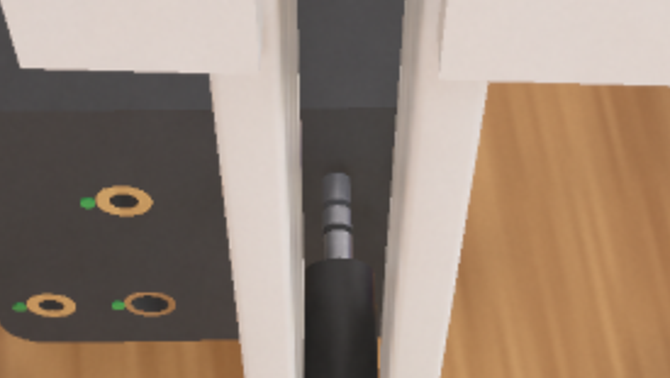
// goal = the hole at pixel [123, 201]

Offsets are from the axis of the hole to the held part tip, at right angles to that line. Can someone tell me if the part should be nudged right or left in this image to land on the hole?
It should be nudged left.
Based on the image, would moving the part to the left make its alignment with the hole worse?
No
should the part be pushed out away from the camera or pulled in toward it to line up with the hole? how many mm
pushed out away from the camera, 11 mm
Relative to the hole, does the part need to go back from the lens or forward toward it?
Back from the lens, 11 mm.
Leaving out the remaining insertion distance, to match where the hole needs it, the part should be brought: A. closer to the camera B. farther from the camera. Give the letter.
B
